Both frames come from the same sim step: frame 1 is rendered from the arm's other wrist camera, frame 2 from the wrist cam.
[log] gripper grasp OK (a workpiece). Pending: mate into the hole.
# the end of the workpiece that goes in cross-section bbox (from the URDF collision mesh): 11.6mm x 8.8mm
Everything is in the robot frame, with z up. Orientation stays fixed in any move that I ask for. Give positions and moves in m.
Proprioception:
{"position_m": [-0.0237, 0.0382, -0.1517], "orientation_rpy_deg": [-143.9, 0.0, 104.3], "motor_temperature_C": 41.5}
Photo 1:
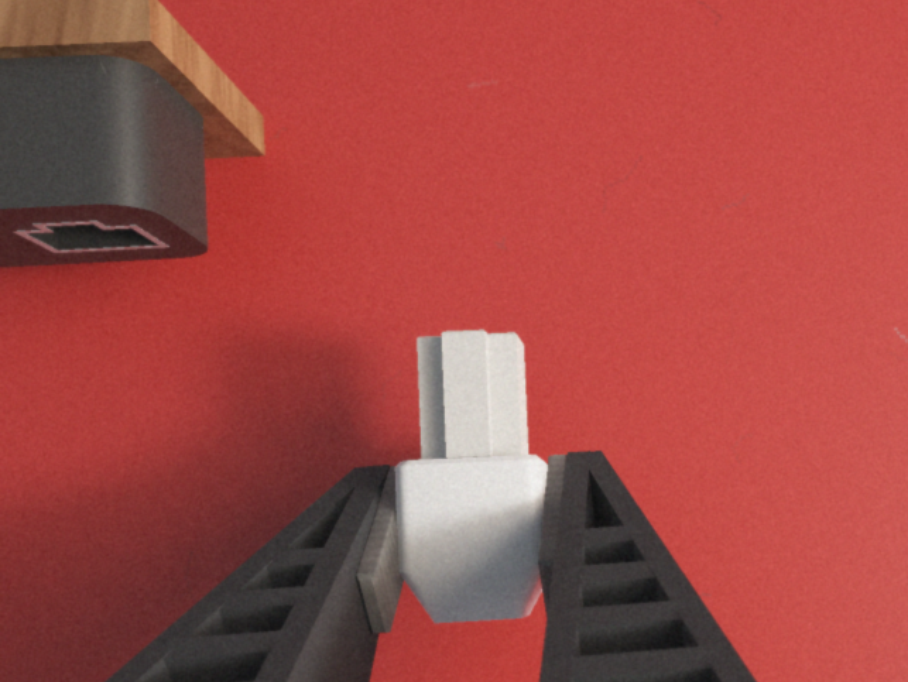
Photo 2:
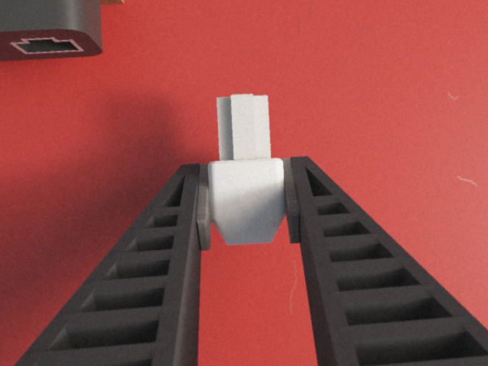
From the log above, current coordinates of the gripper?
[-0.0237, 0.0382, -0.1517]

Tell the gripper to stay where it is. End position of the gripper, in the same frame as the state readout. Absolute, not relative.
[-0.0237, 0.0382, -0.1517]
